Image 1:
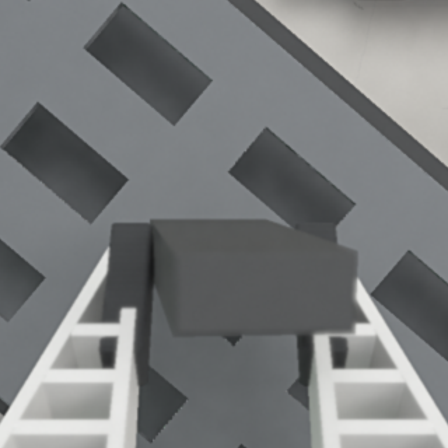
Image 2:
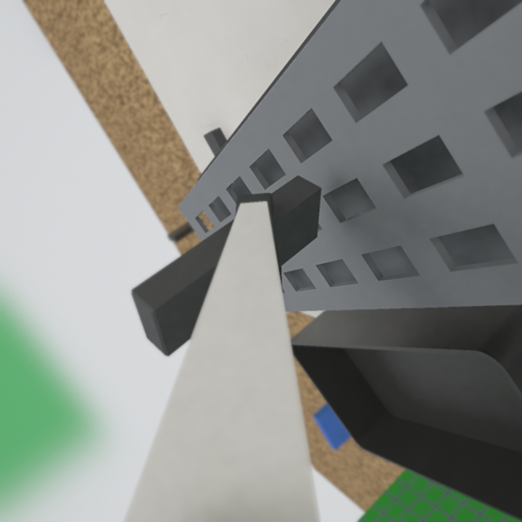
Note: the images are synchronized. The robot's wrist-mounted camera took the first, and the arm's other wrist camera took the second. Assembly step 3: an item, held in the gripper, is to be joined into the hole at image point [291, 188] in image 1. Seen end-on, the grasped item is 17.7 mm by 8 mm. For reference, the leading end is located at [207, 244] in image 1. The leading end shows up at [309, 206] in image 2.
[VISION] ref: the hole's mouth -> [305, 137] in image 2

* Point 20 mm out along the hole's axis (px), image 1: [302, 177]
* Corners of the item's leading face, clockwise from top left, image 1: [152, 222], [261, 222], [260, 267], [153, 267]
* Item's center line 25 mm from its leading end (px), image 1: [227, 261]
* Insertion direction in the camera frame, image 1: [0.00, -0.04, 1.00]
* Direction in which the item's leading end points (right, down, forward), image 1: [-0.12, -0.14, 0.98]
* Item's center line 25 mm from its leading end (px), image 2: [244, 254]
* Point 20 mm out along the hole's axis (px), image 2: [249, 174]
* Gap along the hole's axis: 8.4 mm
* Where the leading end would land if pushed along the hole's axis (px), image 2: [330, 190]
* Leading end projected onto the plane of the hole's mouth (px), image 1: [208, 245]
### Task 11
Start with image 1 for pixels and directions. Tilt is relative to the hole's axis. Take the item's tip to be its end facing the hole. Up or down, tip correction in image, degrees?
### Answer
Down 6°
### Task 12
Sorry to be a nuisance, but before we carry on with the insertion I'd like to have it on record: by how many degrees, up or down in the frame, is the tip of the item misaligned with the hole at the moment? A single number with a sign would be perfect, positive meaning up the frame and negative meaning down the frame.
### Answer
+6°
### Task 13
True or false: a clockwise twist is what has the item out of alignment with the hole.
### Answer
False
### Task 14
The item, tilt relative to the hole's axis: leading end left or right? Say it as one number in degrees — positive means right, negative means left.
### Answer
-7
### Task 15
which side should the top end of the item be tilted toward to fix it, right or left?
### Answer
left
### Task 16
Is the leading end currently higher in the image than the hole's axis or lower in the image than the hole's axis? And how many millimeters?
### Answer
9.3 mm lower
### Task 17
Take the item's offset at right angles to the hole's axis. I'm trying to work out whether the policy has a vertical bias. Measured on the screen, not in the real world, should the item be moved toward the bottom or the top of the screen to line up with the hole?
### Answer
Top
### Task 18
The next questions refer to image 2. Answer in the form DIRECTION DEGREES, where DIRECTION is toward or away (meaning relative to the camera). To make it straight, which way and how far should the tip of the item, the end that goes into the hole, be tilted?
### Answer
toward 9
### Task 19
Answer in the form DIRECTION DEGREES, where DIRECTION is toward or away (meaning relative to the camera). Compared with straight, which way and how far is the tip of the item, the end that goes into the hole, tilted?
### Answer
away 9
